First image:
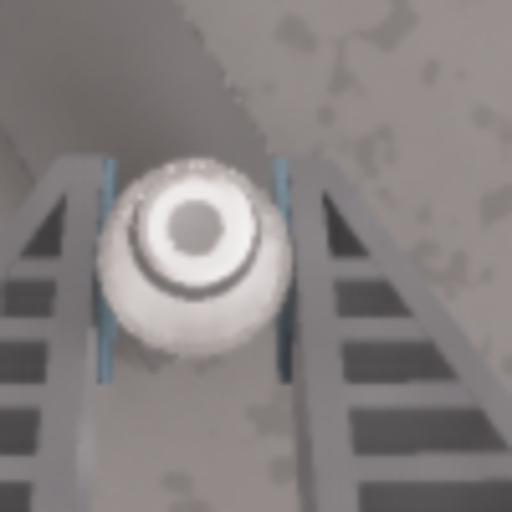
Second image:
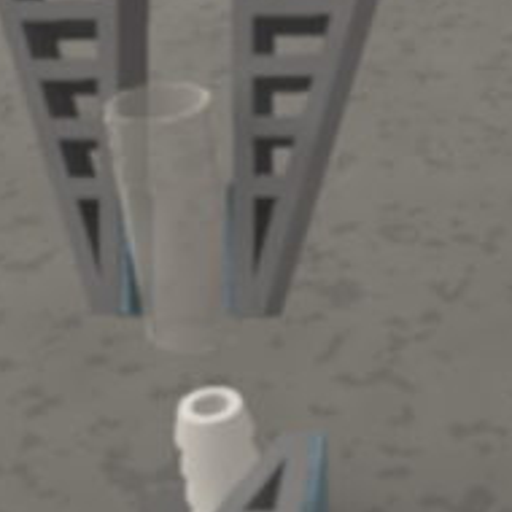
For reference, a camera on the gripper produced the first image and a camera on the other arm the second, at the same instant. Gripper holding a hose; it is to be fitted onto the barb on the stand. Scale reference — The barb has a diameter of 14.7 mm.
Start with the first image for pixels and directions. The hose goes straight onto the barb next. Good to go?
Yes. It's lined up and straight, so slide it straight on.
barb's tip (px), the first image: (194, 228)
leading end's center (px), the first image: (194, 235)
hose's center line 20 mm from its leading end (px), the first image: (194, 245)
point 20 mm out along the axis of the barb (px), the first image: (194, 236)
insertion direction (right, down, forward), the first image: [-0.01, 0.05, 1.00]
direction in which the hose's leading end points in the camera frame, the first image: [-0.01, 0.05, 1.00]
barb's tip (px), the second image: (210, 404)
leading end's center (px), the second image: (196, 328)
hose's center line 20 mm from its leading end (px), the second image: (179, 228)
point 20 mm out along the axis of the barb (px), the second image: (193, 311)
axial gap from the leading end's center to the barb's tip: 16.6 mm
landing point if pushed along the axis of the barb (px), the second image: (210, 404)
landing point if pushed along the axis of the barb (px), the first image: (194, 228)
